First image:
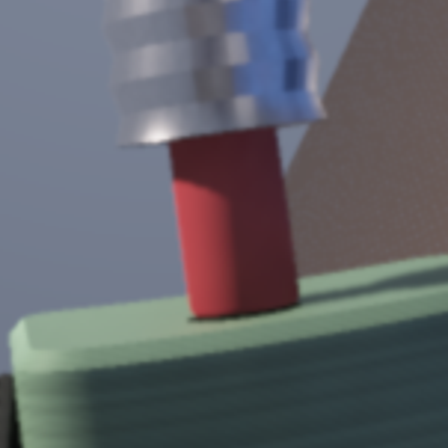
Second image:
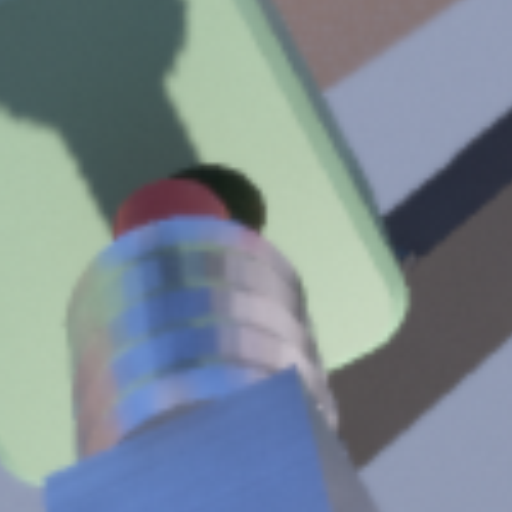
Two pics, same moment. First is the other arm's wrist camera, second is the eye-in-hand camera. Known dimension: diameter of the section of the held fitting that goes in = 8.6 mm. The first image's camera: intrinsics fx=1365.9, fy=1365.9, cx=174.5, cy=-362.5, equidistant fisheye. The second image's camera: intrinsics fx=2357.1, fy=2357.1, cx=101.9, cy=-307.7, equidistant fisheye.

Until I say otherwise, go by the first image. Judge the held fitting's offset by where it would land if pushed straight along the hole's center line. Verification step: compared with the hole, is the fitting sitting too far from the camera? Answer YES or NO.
YES
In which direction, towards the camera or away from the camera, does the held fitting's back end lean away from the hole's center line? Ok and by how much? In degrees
0.0°
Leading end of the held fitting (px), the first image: (245, 307)
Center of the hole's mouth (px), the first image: (244, 312)
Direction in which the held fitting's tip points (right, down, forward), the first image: [0.13, 0.92, -0.38]
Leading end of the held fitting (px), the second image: (170, 227)
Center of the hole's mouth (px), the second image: (206, 217)
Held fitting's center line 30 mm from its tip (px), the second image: (209, 453)
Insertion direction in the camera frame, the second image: [-0.05, -0.27, 0.96]
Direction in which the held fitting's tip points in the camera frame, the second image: [-0.05, -0.27, 0.96]
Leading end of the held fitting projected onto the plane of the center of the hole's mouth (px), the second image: (170, 226)
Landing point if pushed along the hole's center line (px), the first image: (246, 309)
